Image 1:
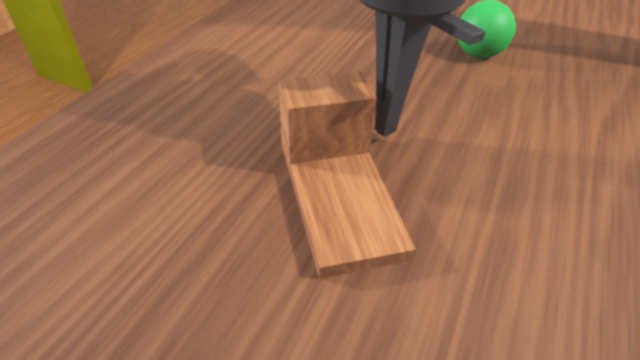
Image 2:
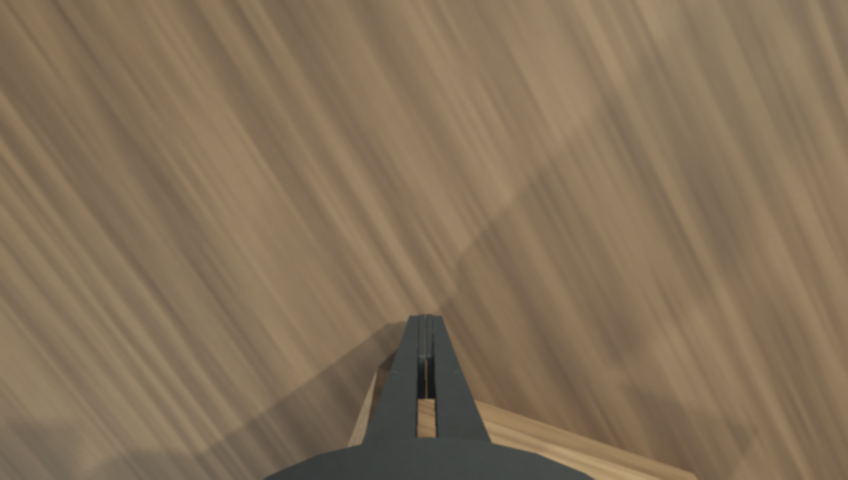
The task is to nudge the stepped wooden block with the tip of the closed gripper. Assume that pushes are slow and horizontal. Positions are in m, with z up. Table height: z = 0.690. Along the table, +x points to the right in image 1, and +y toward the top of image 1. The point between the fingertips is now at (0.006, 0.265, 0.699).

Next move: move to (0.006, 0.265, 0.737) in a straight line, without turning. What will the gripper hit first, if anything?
Nothing
